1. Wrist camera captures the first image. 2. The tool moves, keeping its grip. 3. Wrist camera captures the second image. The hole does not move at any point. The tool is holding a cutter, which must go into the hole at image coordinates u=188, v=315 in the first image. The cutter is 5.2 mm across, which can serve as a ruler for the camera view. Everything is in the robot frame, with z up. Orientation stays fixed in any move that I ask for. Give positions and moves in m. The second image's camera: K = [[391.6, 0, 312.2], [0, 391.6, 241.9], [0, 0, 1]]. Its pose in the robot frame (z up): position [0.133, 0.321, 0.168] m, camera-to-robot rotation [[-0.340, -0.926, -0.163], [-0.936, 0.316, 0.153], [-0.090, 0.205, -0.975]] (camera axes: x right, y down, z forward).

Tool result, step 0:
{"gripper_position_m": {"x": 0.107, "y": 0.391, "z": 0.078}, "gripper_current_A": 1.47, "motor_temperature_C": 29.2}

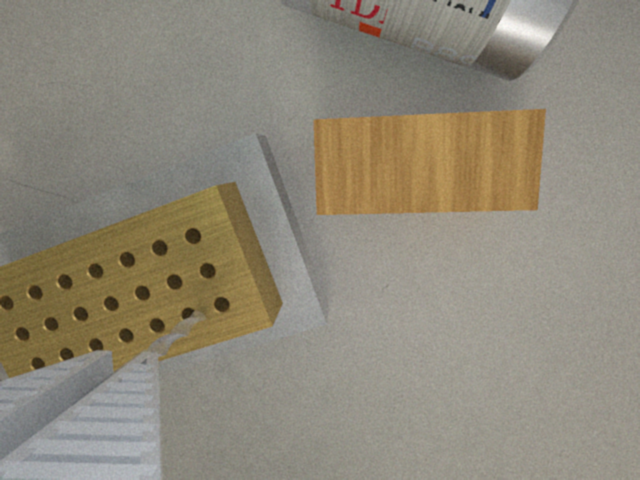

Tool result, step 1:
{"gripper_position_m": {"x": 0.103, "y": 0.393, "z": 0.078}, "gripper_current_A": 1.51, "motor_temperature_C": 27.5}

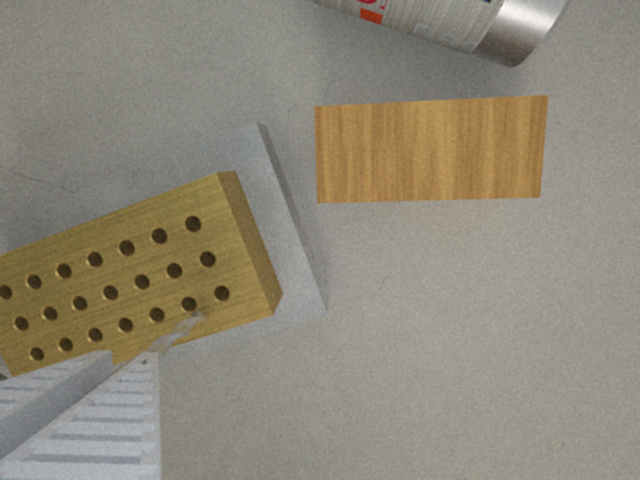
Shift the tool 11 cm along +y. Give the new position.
{"x": 0.103, "y": 0.503, "z": 0.078}
